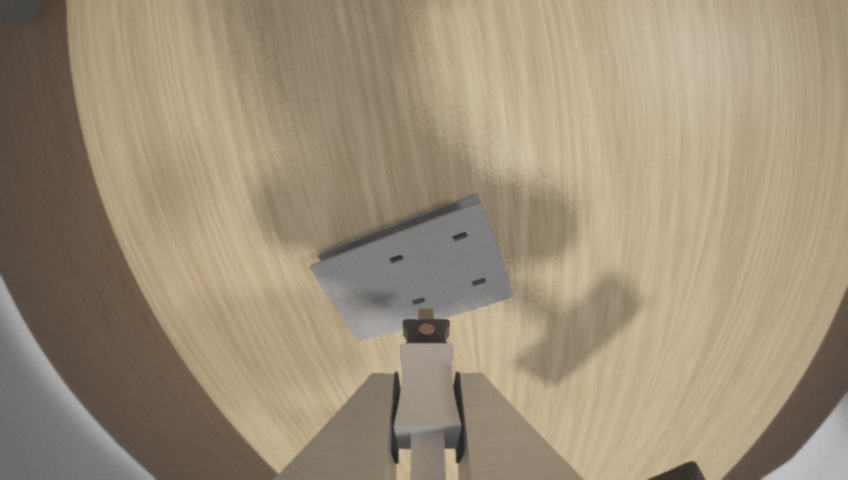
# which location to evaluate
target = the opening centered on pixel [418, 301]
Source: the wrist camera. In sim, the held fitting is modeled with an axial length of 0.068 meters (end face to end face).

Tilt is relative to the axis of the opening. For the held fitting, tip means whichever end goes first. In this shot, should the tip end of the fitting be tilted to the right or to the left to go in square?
It should be tilted to the right.
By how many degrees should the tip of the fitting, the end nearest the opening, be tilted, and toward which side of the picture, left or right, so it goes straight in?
4° to the right
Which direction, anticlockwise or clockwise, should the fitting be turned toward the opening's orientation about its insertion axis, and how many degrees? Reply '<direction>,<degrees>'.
anticlockwise,23
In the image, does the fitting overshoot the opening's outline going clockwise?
Yes.
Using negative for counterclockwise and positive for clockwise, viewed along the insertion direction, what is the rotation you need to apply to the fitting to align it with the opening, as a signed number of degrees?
-23°
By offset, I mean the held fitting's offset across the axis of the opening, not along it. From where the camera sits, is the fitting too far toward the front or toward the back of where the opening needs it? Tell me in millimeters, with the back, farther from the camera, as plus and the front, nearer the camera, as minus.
-8.2 mm
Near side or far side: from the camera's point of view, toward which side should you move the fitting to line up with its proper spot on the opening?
Far side
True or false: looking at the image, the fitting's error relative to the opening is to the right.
True
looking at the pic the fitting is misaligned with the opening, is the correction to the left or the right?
to the left
